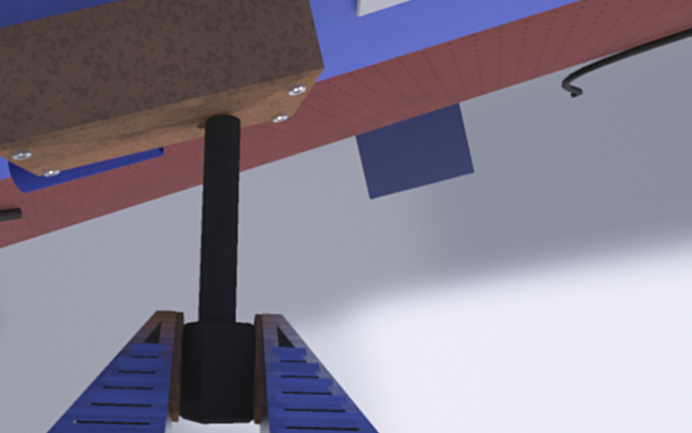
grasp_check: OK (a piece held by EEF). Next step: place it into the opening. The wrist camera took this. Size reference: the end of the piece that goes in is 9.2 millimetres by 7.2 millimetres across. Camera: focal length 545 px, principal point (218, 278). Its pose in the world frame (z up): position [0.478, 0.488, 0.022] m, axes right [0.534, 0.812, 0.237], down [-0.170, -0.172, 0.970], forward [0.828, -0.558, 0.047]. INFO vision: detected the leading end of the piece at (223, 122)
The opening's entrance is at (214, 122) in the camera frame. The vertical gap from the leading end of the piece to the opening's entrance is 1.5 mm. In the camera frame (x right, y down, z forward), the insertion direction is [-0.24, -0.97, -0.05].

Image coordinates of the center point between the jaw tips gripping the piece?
(218, 323)

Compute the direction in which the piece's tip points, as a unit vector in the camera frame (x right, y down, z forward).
[0.03, -0.99, 0.16]

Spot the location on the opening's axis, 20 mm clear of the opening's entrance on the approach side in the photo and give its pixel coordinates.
(233, 201)

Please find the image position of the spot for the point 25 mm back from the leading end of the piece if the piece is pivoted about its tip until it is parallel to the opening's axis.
(248, 223)

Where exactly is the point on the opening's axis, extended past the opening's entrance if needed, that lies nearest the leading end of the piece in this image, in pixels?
(216, 128)

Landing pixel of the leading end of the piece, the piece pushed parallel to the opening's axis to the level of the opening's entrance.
(222, 115)

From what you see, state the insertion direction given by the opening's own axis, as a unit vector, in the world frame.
[0.00, 0.00, -1.00]

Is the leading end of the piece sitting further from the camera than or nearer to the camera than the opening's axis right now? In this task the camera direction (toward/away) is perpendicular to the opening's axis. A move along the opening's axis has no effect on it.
Nearer

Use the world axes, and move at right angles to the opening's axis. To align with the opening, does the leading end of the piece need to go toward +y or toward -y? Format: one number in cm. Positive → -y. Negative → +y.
0.42

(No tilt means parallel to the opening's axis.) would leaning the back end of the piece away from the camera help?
yes

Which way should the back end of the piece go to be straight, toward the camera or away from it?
Away from the camera, by 13°.

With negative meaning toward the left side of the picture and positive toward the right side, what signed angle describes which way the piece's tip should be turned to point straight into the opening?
-14°

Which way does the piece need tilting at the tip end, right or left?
Left

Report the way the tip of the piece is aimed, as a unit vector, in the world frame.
[0.31, 0.10, -0.94]

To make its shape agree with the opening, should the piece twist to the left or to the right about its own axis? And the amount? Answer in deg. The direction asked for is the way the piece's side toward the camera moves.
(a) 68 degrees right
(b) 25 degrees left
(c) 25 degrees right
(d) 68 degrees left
b

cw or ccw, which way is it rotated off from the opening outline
cw
